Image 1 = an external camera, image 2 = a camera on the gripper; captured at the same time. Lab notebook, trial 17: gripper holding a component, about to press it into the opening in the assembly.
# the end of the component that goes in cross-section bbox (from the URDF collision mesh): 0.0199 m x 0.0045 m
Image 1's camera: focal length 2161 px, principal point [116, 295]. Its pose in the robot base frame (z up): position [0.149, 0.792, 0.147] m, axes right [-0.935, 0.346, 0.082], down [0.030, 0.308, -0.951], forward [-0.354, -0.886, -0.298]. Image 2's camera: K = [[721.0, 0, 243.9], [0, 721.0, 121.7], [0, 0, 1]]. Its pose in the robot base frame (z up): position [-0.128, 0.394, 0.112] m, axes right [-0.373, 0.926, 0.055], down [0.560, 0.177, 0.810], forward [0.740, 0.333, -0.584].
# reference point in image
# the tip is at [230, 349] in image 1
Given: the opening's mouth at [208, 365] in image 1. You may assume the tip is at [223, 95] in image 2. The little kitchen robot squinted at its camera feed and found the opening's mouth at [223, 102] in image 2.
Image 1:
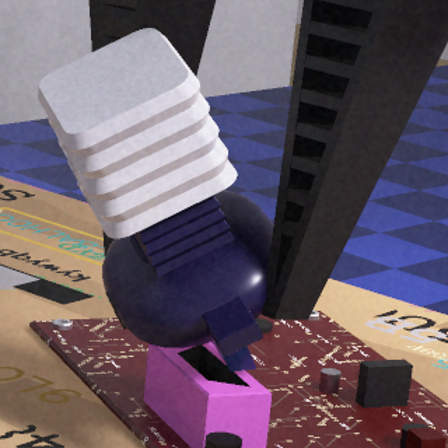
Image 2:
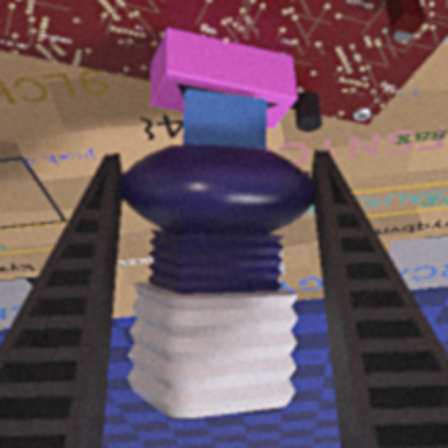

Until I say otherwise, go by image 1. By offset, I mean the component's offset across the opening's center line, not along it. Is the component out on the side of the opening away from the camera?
Yes

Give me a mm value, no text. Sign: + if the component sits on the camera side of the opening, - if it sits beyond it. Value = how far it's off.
-4.2

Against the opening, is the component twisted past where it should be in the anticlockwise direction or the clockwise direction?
clockwise

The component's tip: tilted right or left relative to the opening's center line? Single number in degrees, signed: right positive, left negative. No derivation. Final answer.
24

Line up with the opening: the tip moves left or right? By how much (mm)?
left, 3.8 mm

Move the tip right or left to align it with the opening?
left

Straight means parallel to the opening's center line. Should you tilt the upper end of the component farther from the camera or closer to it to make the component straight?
farther
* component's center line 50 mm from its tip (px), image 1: [137, 136]
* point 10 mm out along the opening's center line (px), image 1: [214, 315]
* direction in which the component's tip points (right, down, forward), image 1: [0.36, 0.77, 0.53]
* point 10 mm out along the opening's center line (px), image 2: [225, 139]
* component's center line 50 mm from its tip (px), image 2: [212, 334]
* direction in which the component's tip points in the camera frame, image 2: [0.04, -0.99, 0.10]
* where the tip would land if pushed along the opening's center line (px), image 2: [222, 86]
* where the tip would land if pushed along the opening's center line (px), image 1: [229, 360]

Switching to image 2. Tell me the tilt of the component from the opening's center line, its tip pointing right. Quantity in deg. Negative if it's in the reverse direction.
5

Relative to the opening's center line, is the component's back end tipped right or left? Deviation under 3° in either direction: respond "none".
left
